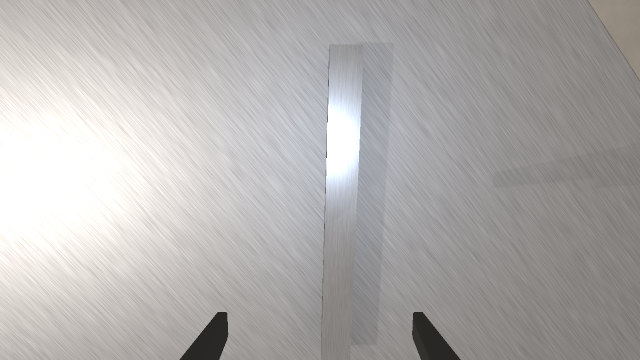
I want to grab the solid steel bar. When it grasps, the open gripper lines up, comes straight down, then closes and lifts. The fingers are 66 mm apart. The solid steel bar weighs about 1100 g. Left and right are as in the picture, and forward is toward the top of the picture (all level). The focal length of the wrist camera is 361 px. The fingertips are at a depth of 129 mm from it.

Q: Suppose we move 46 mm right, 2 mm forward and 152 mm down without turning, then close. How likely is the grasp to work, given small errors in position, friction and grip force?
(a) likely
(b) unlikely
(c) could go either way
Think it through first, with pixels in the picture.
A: Open fingertips: (337, 210) and (422, 210)
Their height above the table: 10 mm
Way in: a finger hits the solid steel bar at (334, 221).
Answer: b
